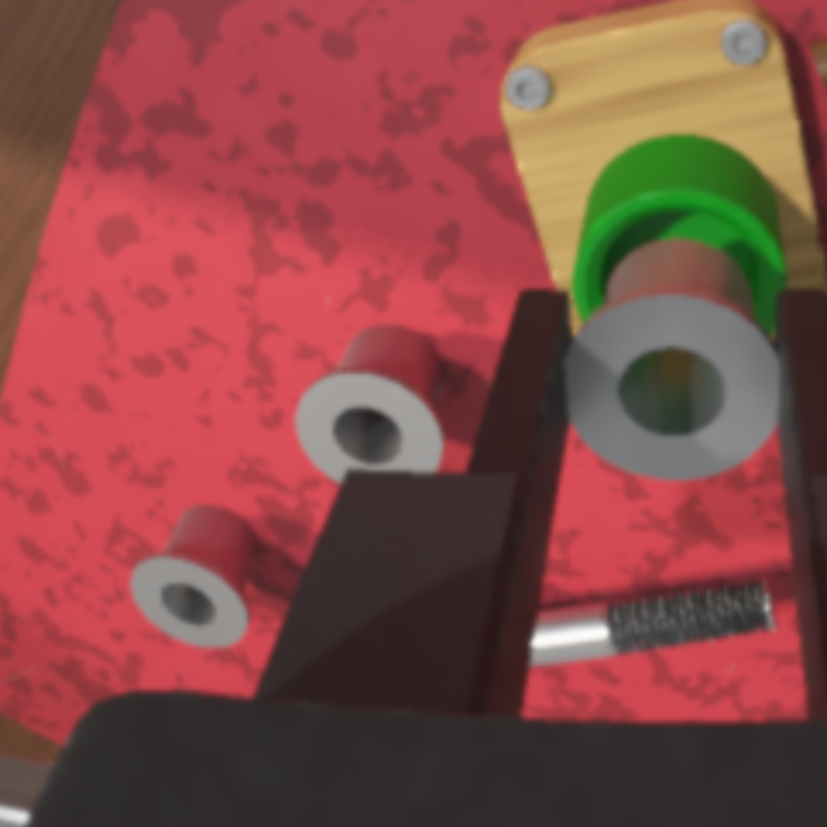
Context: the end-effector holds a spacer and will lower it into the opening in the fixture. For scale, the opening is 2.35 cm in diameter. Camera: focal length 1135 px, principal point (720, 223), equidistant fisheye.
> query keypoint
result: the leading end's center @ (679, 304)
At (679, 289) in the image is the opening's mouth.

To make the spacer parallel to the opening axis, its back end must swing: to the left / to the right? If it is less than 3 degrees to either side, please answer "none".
none
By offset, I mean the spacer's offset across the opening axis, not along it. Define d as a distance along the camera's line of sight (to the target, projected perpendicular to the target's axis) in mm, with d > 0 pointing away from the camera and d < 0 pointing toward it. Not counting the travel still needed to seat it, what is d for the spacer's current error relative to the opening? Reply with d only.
-3.8
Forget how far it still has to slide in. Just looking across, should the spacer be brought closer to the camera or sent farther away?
farther away
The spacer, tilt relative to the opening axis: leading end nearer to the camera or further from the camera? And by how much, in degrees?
1 degree further
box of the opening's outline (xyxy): [598, 217, 760, 357]
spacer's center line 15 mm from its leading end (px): (674, 364)
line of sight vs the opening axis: 30 degrees
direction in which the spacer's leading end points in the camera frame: [0.01, -0.43, 0.90]
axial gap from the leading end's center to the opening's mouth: 10.5 mm
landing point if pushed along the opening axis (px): (680, 266)
